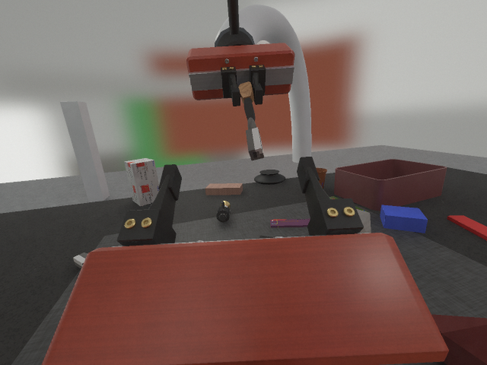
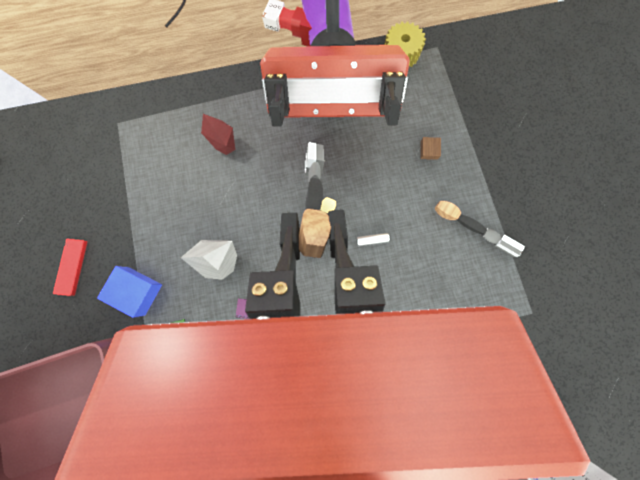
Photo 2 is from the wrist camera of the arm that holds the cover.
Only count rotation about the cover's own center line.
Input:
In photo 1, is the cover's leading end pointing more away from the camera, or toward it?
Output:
Toward
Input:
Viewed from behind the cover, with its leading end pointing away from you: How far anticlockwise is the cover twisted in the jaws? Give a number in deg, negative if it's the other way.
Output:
-14
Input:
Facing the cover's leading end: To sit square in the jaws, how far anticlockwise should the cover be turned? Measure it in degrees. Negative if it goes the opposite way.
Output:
-14
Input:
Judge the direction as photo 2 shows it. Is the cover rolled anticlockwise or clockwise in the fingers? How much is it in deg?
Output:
Clockwise, 14 degrees
